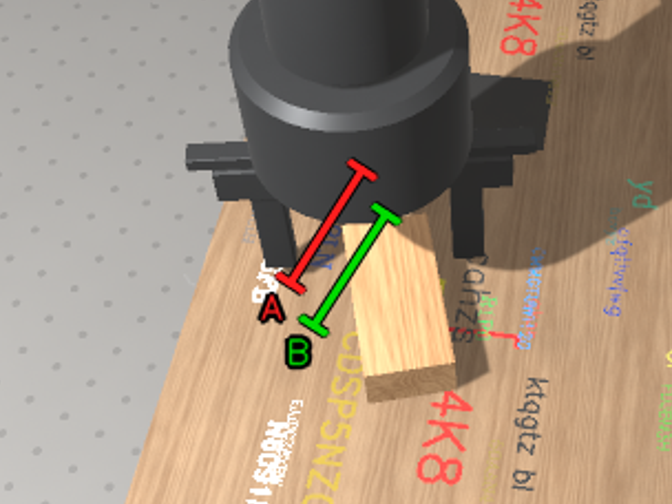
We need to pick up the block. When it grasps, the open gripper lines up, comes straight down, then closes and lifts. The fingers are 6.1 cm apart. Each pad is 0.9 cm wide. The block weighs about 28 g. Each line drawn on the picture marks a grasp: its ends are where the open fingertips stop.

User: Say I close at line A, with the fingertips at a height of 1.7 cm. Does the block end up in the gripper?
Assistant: No.
